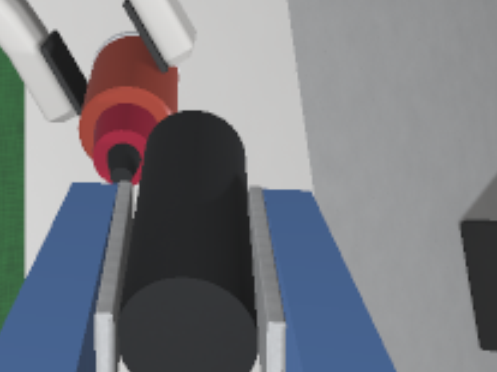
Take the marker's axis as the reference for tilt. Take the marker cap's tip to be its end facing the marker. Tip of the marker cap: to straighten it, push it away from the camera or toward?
Toward
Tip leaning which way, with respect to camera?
Away from the camera.
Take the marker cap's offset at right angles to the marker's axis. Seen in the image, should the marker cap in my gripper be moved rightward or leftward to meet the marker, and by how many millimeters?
Leftward, 12.4 mm
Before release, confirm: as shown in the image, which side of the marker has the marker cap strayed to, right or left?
Right
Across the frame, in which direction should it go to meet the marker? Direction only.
left
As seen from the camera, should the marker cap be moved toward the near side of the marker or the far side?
far
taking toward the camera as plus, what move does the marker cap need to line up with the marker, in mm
-6.3 mm
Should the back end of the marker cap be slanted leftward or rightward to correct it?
It should be slanted rightward.
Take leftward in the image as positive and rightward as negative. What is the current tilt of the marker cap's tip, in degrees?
-2°
